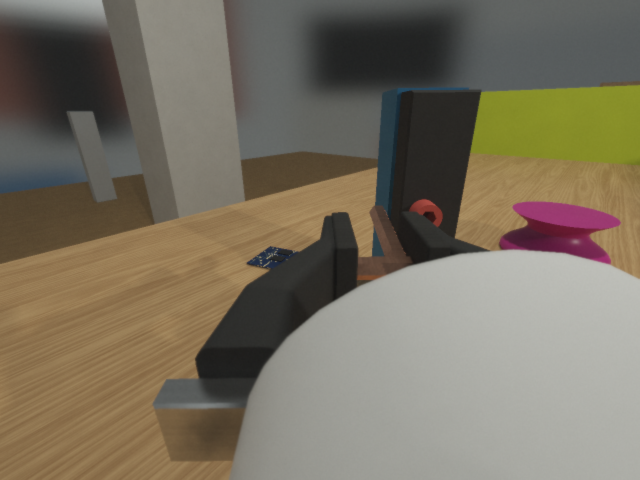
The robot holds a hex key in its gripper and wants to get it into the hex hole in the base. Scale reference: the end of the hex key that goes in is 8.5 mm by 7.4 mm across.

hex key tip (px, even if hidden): (377, 211)
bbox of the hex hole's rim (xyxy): [420, 211, 436, 225]
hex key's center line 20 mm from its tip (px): (384, 230)
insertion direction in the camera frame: [0.00, -0.39, 0.92]
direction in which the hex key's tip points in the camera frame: [-0.01, -0.50, 0.87]
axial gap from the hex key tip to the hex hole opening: 4.6 mm
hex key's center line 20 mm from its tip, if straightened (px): (385, 225)

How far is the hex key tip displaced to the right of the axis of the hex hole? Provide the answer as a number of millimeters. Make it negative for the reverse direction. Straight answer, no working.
-28.2

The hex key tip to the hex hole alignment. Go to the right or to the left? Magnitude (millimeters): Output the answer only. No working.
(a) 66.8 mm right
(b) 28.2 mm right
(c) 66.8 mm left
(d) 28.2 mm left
b

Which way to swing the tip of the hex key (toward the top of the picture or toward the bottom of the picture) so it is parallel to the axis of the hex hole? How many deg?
down, 7°

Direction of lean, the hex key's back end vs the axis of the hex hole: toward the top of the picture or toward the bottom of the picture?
down

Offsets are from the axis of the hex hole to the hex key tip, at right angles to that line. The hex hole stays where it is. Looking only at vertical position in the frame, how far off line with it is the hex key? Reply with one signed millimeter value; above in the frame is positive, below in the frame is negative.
+5.3 mm

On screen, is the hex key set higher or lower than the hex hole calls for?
higher

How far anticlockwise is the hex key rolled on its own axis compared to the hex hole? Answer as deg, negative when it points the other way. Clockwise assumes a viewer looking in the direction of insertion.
0
